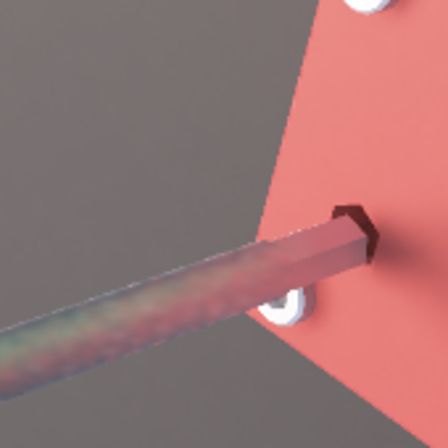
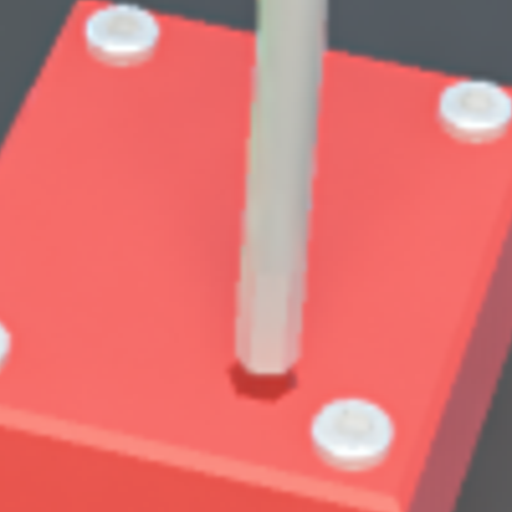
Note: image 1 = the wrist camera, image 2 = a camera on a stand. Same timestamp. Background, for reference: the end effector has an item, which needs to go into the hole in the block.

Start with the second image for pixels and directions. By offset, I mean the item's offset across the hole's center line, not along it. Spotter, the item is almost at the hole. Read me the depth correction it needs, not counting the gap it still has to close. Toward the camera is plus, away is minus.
+0.7 mm
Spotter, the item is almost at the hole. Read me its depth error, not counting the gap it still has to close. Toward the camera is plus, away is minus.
-0.7 mm
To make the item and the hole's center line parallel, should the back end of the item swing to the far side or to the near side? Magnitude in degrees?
near side, 4°
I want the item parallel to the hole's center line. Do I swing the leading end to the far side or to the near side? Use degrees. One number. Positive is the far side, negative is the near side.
4
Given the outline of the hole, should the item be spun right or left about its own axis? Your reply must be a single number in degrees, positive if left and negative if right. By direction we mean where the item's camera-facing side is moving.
13
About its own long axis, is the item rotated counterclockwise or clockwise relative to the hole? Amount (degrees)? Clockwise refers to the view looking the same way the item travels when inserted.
counterclockwise, 13°
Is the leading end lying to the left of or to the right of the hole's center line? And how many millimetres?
right, 0.2 mm
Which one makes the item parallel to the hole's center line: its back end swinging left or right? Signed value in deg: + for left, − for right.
1
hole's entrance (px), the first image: [352, 234]
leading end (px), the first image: [347, 242]
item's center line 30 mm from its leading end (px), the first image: [96, 331]
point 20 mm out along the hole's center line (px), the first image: [179, 283]
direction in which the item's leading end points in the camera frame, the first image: [0.80, -0.17, 0.57]
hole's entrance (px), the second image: [262, 377]
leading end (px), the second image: [266, 358]
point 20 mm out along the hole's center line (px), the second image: [274, 180]
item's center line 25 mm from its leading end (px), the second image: [286, 93]
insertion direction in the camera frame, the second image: [-0.06, 0.79, 0.61]
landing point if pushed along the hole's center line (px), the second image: [265, 371]
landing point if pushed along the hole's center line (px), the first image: [358, 238]
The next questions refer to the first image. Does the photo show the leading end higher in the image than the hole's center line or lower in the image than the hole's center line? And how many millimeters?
lower, 0.5 mm
